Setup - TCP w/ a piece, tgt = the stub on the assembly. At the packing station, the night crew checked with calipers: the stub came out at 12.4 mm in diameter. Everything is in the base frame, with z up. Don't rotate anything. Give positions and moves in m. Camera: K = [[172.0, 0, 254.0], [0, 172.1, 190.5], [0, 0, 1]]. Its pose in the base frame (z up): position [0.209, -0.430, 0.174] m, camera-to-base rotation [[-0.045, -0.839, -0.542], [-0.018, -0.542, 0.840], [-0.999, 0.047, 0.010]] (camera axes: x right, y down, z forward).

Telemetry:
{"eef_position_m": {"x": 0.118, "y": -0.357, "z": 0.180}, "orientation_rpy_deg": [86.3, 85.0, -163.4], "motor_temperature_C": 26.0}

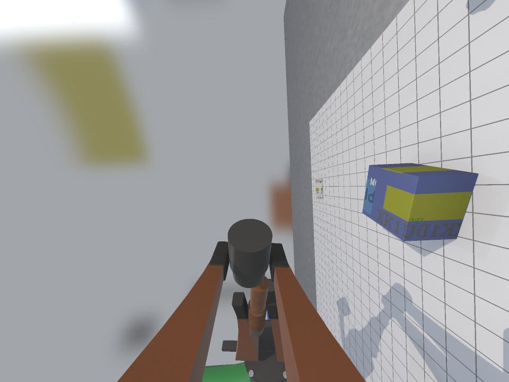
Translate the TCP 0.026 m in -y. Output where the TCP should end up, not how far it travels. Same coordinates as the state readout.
{"x": 0.118, "y": -0.383, "z": 0.180}
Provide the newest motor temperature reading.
26.0 C
